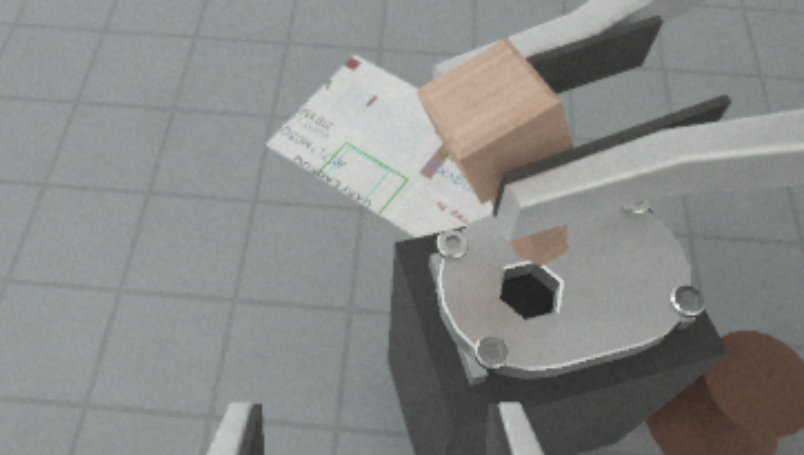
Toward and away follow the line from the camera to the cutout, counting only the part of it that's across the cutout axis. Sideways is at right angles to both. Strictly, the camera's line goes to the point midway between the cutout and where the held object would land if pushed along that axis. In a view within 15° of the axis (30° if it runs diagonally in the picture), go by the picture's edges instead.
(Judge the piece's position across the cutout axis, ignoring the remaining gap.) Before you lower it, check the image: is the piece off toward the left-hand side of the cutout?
Yes

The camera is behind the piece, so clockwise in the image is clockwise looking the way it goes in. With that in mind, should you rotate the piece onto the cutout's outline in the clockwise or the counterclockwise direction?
Rotate it in the clockwise direction.

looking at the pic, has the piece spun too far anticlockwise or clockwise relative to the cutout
anticlockwise

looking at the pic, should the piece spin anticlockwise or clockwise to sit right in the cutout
clockwise

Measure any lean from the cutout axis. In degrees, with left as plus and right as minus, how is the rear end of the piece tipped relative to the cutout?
+20°

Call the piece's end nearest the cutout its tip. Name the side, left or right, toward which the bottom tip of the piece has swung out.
right

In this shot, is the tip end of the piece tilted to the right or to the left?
It's tilted to the right.

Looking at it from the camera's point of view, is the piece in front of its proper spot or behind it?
behind

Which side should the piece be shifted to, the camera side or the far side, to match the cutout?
The camera side, 4.3 mm.
